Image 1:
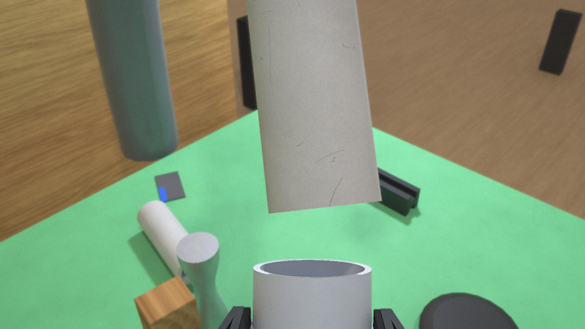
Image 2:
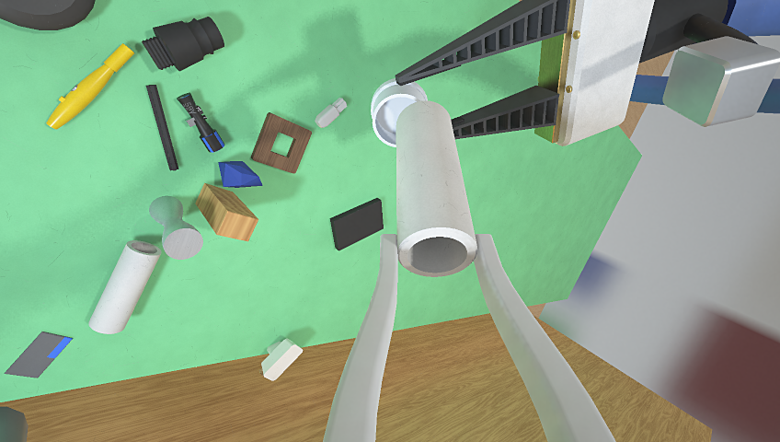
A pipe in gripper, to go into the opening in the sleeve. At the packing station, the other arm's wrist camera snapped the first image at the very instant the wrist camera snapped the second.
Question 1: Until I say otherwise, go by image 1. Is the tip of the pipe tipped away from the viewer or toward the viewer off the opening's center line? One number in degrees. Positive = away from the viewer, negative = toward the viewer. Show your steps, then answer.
If it were straight, the pipe would be seen about 88° from end-on
It's seen about 90° from end-on
Its tail end leans 90 - 88 = 2° away from the viewer, so its tip points toward the viewer
Answer: -2
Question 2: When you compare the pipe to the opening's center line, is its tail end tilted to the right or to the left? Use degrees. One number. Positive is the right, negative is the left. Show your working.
Tip at [324, 207]
50 mm back along its center line: [303, 26]
If it were straight, that would be at [325, 22]
The difference has a component of 22.2 px to the left
At about 3.65 px/mm, that's 22.2 / 3.65 = 6.1 mm
Its tail end leans asin(6.1 / 50) = 7° that way, so its tip points to the right
Answer: -7
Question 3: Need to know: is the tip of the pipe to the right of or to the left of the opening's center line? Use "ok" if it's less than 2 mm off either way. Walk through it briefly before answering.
Tip at [324, 207], opening at [312, 267]
Gap along the axis ≈ 17.9 mm
Pushed straight in, it lands at [324, 275]
Its miss has a component of 12.2 px to the right
Scale that way ≈ 3.61 px/mm
Offset = 12.2 / 3.61 = 3.4 mm
Answer: Right
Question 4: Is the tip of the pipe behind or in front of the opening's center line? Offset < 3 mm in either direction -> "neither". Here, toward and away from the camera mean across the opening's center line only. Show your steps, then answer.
Image 1: tip at [324, 207], opening at [312, 267]
Image 2: tip at [423, 126], opening at [400, 122]
Let g be the gap along the axis, d the offset away from image 1's camera, and s the offset to the right in image 1
s ≈ 3.4 mm
In image 1 it looks 15.7 mm out along the axis: 0.99 g + 0.16 d = 15.7
In image 2 it looks 12.3 mm across the axis (right is positive): -1.0 d - 0.09 s = 12.3
Solving: g = 17.9 mm, d = -12.6 mm
Answer: In front
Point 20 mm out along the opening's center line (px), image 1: [312, 198]
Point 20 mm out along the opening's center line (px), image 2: [401, 137]
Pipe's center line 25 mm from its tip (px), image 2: [426, 153]
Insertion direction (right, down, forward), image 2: [0.00, -0.64, 0.77]
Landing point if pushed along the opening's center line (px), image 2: [421, 113]
